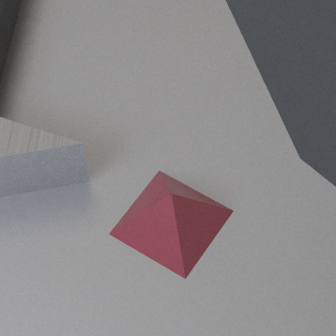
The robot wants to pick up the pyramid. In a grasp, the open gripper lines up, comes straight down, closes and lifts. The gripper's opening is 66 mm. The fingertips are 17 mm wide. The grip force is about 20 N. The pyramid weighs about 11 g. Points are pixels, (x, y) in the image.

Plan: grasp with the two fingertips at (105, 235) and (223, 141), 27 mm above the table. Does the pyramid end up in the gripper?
No.
